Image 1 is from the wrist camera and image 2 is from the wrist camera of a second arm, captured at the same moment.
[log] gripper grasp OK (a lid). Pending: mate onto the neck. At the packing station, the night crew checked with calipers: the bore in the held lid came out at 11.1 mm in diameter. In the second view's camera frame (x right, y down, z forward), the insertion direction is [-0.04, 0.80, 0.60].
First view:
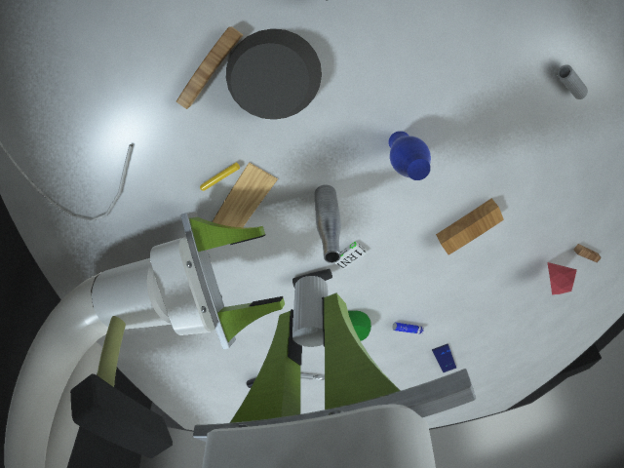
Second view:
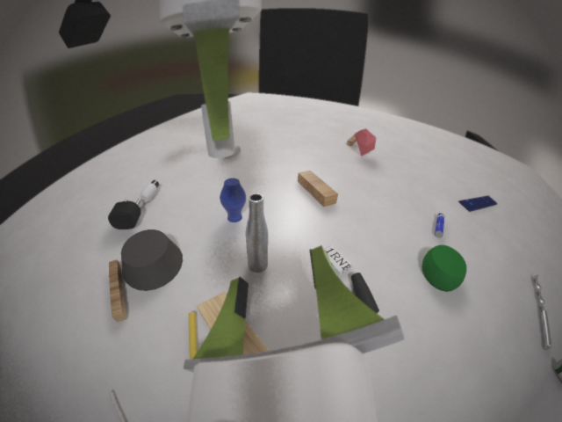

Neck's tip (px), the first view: (332, 257)
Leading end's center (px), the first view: (311, 287)
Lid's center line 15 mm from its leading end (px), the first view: (311, 312)
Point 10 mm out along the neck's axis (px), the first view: (333, 269)
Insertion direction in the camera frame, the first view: [-0.02, -0.64, 0.77]
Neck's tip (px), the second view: (256, 197)
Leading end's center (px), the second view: (221, 152)
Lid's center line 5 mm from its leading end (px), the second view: (220, 144)
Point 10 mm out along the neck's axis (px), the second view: (255, 184)
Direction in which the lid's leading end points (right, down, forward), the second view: [0.02, 0.79, 0.61]
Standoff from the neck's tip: 35.1 mm
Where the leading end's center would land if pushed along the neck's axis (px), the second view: (226, 203)
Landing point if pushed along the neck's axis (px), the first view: (309, 237)

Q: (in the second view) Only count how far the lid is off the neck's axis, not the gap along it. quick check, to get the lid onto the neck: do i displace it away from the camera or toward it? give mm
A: away from the camera, 5.1 mm

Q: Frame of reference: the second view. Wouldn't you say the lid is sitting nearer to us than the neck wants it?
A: Yes

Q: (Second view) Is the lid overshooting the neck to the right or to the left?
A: left

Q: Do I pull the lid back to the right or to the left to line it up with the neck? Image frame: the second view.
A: right

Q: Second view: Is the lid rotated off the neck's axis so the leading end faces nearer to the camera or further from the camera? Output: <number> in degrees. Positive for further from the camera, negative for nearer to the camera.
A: 0

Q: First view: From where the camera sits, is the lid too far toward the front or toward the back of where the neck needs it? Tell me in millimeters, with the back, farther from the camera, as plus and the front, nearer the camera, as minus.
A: -16.1 mm

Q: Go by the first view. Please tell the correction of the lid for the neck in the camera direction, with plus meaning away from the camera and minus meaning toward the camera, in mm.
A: +16.1 mm
